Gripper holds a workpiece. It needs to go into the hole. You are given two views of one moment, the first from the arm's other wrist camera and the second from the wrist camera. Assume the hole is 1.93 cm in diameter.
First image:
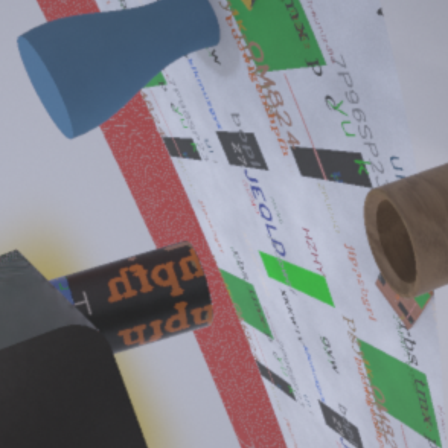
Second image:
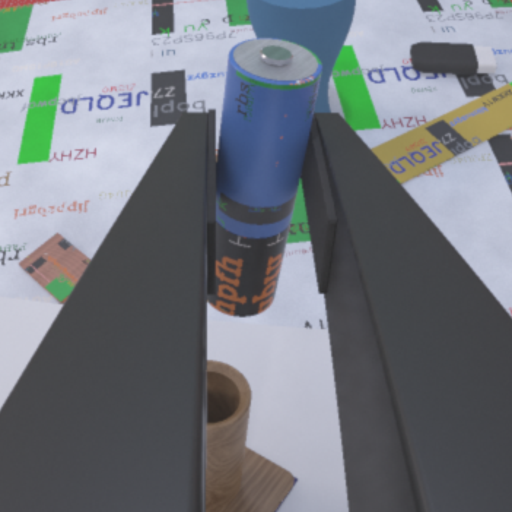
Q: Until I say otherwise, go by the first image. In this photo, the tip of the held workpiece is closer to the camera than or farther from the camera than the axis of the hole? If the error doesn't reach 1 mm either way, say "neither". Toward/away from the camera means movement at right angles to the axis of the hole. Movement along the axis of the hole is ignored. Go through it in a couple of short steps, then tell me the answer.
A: The first image: leading end at (199, 282), hole at (389, 244)
The second image: leading end at (238, 290), hole at (208, 393)
Let g be the gap along the axis, d the offset away from the first image's camera, and s the offset downward in the first image
s ≈ -5.9 mm
In the first image it looks 39.6 mm out along the axis: 0.92 g + 0.39 d + 0.01 s = 39.6
In the second image it looks 25.8 mm out along the axis: 0.58 g + 0.74 d - 0.35 s = 25.8
Solving: g = 44.2 mm, d = -2.6 mm
So: Closer

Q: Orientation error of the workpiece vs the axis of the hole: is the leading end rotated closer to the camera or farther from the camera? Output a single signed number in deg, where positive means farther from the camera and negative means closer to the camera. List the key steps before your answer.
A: If it were straight, the workpiece would be seen about 82° from end-on
It's seen about 79° from end-on
Its rear end leans 82 - 79 = 3° closer to the camera, so its leading end points farther from the camera
So: 3

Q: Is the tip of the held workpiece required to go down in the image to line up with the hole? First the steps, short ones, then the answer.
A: Leading end at (199, 282), hole at (389, 244)
Gap along the axis ≈ 44.3 mm
Pushed straight in, it lands at (385, 217)
Its miss has a component of 27.3 px up in the image
Scale that way ≈ 4.61 px/mm
Offset = 27.3 / 4.61 = 5.9 mm
So: Yes

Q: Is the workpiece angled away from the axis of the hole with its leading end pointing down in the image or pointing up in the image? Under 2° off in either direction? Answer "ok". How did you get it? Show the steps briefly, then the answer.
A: Leading end at (199, 282)
20 mm back along its center line: (107, 309)
If it were straight, that would be at (108, 313)
The difference has a component of 4.5 px up in the image
At about 4.86 px/mm, that's 4.5 / 4.86 = 0.9 mm
Its rear end leans asin(0.9 / 20) = 3° that way, so its leading end points down in the image
So: Down
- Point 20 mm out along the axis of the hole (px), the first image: (310, 273)
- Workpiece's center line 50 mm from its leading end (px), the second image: (265, 123)
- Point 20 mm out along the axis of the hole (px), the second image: (209, 350)
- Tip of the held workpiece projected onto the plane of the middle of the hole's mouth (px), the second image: (230, 393)
